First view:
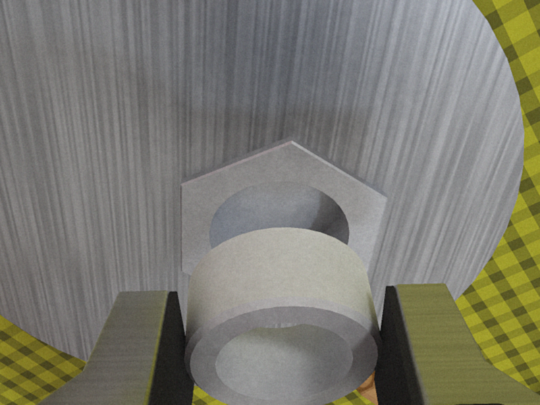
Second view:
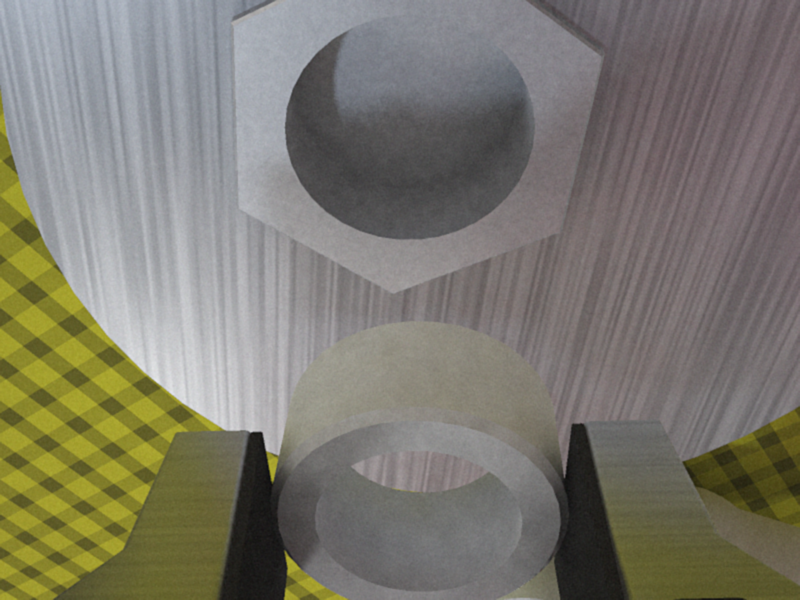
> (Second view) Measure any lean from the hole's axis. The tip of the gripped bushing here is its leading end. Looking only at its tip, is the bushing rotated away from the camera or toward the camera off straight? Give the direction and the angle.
Away from the camera, 4°
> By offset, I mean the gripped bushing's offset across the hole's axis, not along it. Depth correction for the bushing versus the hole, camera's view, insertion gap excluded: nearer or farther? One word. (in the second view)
nearer
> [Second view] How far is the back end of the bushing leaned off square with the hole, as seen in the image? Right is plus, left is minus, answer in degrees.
-3°
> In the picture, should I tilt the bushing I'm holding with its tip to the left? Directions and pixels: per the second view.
Yes
